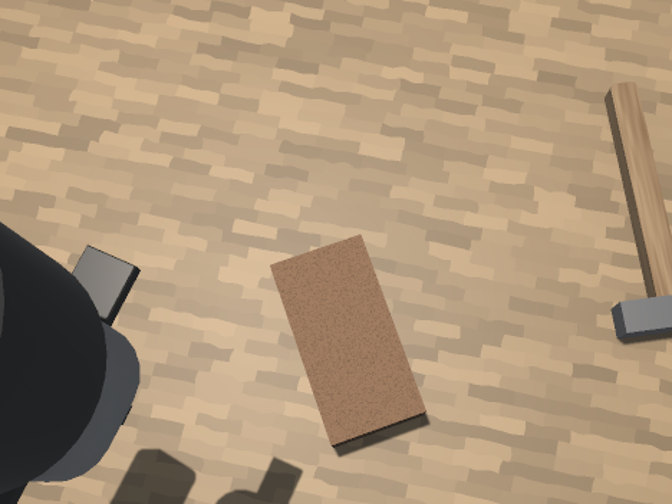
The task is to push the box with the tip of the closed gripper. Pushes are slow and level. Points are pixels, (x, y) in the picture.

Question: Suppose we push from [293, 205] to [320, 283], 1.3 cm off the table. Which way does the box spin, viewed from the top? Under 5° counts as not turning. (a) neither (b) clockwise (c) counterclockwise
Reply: a
